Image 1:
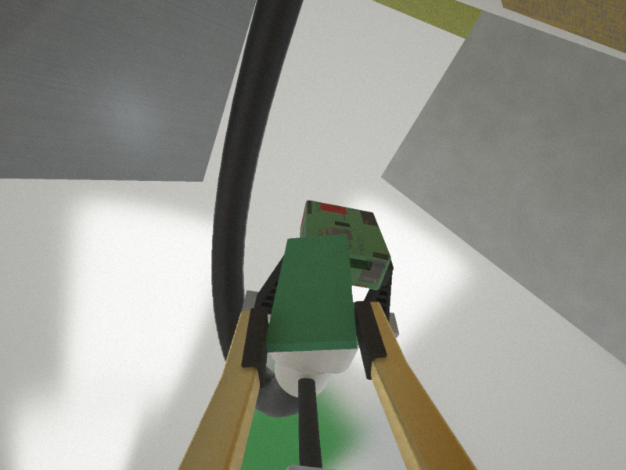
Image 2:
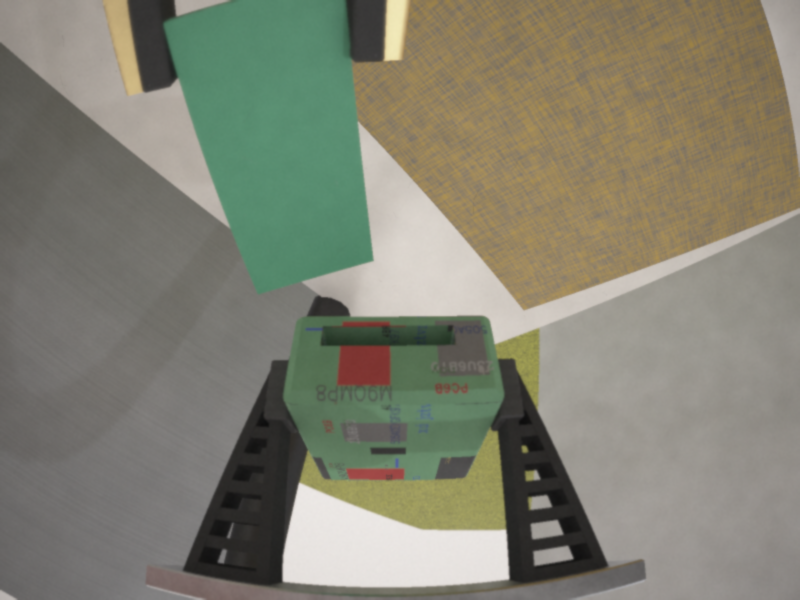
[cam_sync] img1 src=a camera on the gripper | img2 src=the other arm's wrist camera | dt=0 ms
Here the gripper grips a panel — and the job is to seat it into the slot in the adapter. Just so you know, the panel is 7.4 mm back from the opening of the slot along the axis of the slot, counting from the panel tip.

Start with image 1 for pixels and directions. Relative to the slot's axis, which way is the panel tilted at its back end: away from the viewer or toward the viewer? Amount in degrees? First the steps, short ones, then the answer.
Tip at x=317, y=239
50 mm back along its center line: x=313, y=303
If it were straight, that would be at x=320, y=301
The difference has a component of 1.5 px away from the viewer
At about 1.84 px/mm, that's 1.5 / 1.84 = 0.8 mm
Its back end leans asin(0.8 / 50) = 1° that way, so its tip points toward the viewer
Answer: Away, 1°
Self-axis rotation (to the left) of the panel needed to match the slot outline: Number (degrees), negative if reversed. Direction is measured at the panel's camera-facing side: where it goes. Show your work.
Across its tip, its midline runs from x=288, y=242 to x=347, y=237
Matched to the slot, that would run from x=288, y=233 to x=346, y=245
So it's rolled about 19° to the left
Answer: -19
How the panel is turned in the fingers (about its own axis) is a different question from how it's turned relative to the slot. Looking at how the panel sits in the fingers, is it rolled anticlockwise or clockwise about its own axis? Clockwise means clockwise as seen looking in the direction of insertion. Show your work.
Across its tip, its midline runs from x=288, y=242 to x=347, y=237
Square in the fingers, that would run from x=287, y=239 to x=347, y=239
So it's rolled about 5° anticlockwise
Answer: Anticlockwise
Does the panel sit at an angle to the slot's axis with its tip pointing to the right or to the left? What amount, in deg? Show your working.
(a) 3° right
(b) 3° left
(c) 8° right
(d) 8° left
Tip at x=317, y=239
50 mm back along its center line: x=313, y=303
If it were straight, that would be at x=320, y=301
The difference has a component of 7.0 px to the left
At about 2.41 px/mm, that's 7.0 / 2.41 = 2.9 mm
Its back end leans asin(2.9 / 50) = 3° that way, so its tip points to the right
Answer: a
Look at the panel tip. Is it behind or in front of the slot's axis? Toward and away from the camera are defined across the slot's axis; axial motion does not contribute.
In front
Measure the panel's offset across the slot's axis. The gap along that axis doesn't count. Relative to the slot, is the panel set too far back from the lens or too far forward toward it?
Too far forward toward the lens, 21.8 mm.
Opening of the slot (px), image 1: x=344, y=261
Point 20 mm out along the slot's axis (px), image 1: x=347, y=282
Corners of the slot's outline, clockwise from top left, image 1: x=317, y=252, x=373, y=262, x=370, y=270, x=315, y=261
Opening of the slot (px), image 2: x=388, y=335
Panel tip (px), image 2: x=314, y=272
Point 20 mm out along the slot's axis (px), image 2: x=386, y=279
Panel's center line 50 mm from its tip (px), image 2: x=272, y=98
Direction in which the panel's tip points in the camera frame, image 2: [0.04, 0.65, 0.76]
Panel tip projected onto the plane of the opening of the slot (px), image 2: x=317, y=290
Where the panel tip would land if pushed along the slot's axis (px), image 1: x=317, y=233
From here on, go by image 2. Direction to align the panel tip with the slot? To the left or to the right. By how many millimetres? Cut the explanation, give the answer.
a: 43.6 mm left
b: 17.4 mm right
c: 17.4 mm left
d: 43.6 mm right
b
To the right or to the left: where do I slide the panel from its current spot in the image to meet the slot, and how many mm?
To the right, 17.4 mm
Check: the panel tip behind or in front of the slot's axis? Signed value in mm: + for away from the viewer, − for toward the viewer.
+19.1
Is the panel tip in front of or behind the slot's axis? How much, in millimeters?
Behind, 19.1 mm
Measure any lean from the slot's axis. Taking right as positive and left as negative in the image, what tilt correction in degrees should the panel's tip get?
-3°
